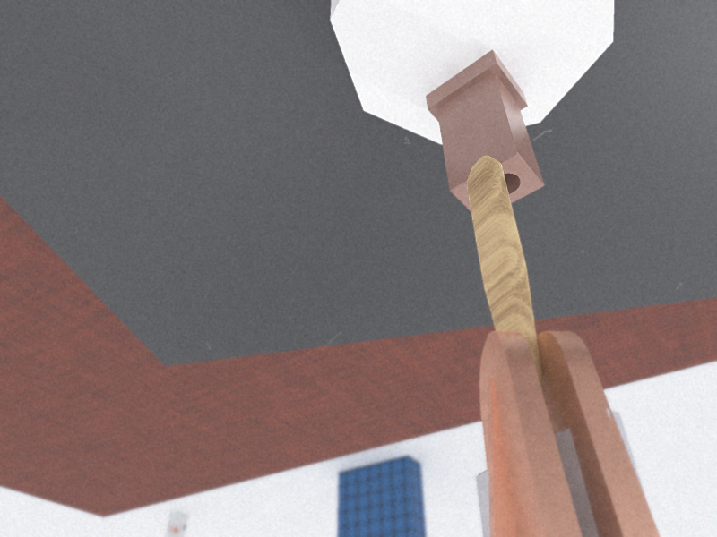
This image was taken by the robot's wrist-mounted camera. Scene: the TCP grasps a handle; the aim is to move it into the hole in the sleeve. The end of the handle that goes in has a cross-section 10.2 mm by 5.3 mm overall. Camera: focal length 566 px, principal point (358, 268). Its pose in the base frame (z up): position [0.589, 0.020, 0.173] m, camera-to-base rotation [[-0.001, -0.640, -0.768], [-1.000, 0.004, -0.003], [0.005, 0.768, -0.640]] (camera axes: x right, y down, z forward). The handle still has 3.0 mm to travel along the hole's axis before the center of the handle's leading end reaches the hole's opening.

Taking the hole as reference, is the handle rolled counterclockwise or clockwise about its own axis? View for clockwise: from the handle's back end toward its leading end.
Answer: counterclockwise
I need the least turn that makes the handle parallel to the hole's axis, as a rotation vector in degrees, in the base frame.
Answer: [1, -1, 0]
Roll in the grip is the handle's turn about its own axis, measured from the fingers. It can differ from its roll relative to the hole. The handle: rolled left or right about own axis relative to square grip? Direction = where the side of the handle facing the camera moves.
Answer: right
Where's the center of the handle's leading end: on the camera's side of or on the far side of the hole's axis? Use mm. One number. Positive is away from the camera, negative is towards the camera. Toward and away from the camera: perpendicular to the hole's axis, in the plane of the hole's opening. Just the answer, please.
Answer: -12.0
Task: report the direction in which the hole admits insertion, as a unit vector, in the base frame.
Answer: [0.00, 0.00, -1.00]
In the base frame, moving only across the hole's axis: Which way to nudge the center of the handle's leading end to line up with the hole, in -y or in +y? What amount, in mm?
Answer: 6.2 mm -y
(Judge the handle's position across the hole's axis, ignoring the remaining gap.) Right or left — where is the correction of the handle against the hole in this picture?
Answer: Right
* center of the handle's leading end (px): (481, 164)
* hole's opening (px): (497, 189)
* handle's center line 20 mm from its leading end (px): (493, 223)
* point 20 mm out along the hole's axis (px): (510, 246)
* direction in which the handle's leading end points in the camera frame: [0.01, -0.76, 0.65]
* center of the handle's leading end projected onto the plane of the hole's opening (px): (479, 157)
